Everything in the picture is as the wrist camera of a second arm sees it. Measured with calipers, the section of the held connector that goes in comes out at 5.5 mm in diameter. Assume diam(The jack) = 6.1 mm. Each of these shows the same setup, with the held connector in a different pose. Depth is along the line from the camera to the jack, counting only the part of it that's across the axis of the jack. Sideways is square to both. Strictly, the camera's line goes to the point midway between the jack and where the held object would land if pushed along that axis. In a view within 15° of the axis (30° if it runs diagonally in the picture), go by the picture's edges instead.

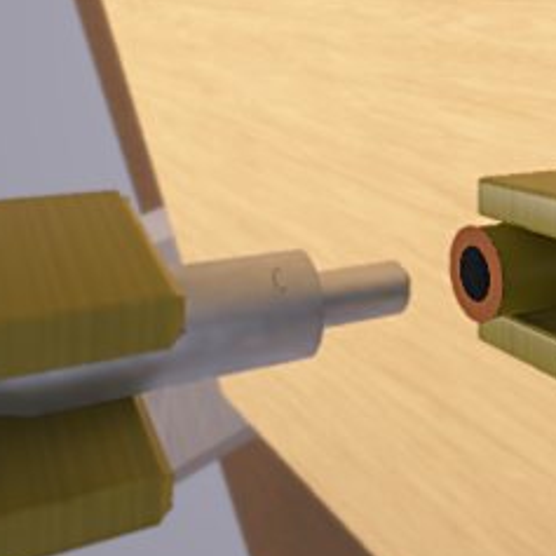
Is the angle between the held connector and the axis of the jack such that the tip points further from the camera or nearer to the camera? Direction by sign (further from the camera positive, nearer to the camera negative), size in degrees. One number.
0.0

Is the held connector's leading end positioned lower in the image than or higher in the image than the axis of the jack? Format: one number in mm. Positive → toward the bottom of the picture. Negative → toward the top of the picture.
0.0

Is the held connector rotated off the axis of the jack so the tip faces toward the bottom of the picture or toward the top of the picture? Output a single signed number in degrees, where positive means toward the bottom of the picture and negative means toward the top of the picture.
0.0

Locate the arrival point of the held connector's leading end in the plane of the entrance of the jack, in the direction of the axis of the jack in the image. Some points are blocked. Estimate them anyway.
x=474, y=273

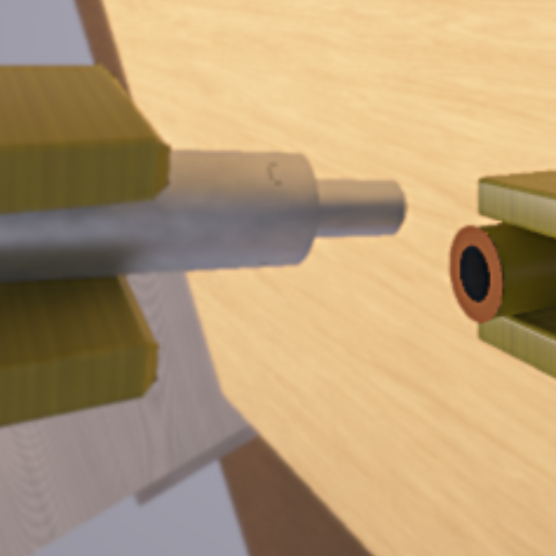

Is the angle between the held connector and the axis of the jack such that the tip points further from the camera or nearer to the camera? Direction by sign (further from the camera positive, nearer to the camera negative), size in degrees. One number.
3.1

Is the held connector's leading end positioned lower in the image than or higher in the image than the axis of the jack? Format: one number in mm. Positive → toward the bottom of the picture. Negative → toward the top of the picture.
-7.7

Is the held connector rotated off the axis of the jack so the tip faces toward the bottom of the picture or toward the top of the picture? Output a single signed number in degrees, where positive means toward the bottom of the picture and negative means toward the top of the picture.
4.7

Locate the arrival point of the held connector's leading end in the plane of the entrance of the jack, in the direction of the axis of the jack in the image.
x=490, y=196

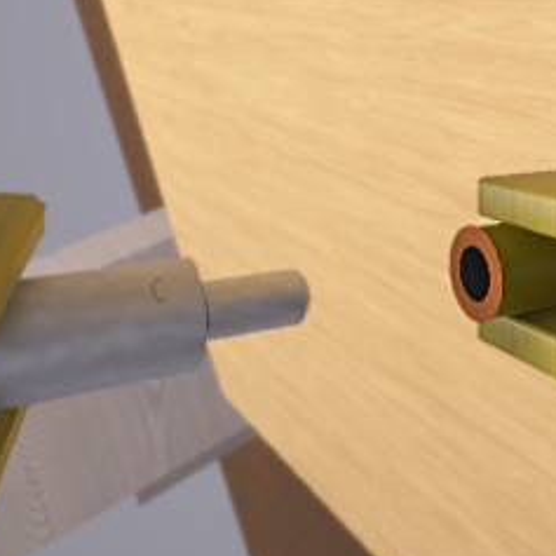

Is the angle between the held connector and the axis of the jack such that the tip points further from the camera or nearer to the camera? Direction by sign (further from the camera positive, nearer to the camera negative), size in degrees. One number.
-0.5

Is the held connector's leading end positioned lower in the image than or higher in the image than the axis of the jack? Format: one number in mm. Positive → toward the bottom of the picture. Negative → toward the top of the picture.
-0.7

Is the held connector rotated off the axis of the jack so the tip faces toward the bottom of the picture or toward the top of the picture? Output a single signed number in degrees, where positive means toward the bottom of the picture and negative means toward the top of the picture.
0.1

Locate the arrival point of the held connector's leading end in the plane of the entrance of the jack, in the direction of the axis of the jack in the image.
x=462, y=268

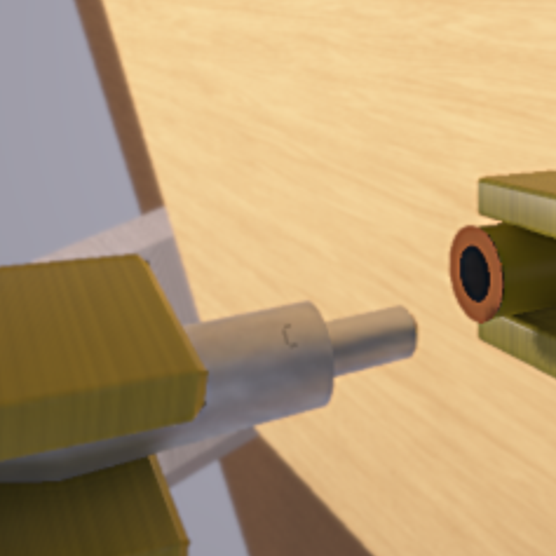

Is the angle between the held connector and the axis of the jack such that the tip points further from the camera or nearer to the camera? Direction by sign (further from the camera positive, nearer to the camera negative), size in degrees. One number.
-1.3

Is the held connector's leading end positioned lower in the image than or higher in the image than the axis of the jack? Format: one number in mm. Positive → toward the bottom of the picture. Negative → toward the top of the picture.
4.5

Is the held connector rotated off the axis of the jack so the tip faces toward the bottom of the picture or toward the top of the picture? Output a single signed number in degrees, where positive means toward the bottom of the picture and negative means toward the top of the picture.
-1.8

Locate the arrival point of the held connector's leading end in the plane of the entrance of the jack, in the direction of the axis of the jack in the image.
x=465, y=318

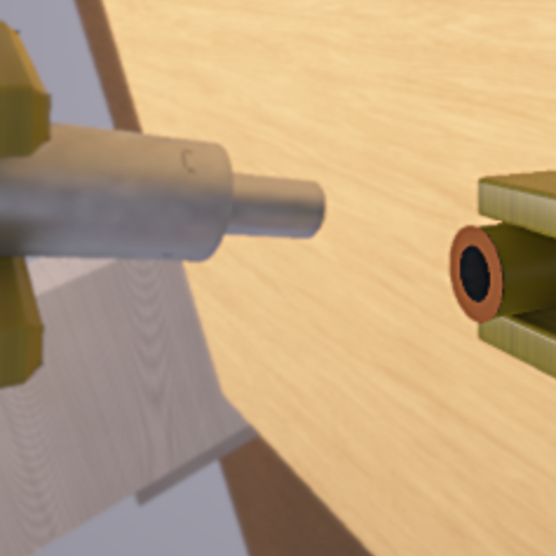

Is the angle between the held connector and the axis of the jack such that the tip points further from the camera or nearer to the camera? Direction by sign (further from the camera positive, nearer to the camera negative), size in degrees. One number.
8.5

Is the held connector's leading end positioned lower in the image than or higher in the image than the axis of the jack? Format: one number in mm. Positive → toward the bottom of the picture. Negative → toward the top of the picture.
-8.4

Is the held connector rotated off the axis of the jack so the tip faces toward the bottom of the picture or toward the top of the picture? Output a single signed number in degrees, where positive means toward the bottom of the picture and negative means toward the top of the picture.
8.8

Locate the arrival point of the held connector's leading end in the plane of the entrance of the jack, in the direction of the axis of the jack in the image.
x=485, y=192

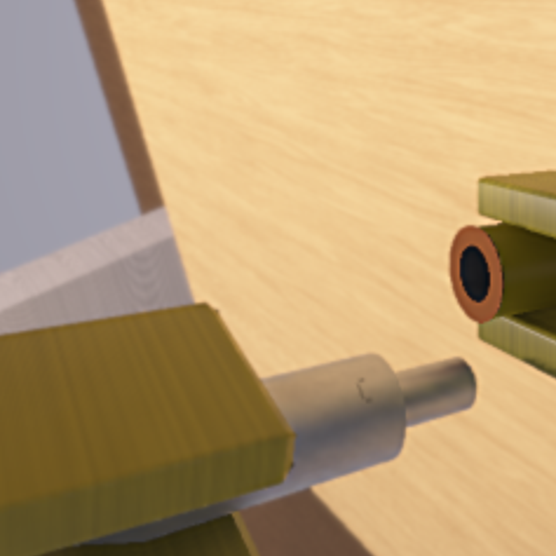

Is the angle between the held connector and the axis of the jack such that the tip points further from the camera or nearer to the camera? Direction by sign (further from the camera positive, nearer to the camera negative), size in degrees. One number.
3.2

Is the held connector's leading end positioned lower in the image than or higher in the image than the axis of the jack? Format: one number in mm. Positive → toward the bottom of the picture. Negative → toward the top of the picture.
10.7

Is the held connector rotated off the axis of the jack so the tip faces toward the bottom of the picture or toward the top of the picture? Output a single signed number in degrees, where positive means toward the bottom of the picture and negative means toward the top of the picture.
-1.0

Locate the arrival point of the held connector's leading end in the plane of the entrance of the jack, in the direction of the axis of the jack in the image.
x=477, y=378

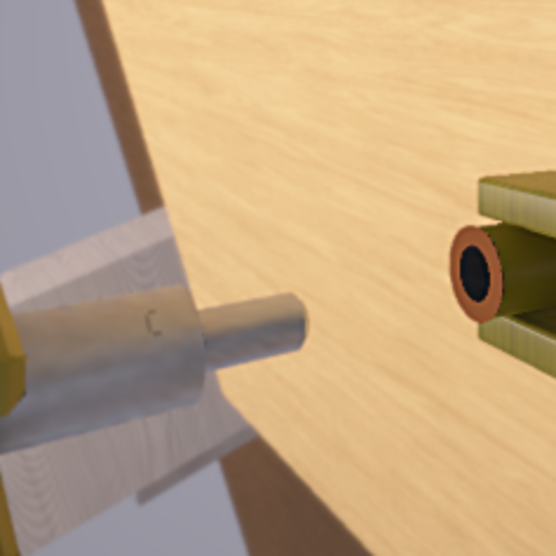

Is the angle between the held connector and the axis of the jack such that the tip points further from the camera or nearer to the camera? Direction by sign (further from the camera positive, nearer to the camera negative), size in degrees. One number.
2.7

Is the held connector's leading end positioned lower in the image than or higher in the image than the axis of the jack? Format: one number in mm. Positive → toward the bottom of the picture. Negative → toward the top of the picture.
1.5

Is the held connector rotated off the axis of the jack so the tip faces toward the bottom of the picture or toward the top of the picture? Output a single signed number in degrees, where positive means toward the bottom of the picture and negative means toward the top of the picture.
-1.6

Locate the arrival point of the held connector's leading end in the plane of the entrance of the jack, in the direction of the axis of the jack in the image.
x=478, y=287

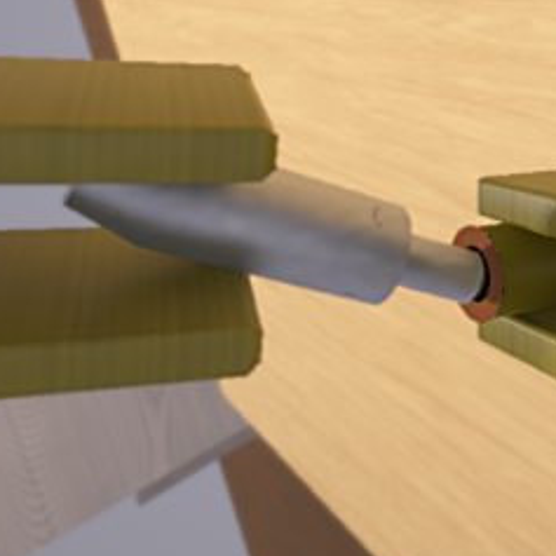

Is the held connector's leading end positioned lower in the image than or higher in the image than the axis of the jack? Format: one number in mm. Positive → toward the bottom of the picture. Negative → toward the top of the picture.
0.6

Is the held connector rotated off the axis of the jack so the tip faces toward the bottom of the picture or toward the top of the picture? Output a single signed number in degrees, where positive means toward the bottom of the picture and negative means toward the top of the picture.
20.9

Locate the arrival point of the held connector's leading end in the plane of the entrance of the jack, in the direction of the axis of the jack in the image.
x=481, y=278
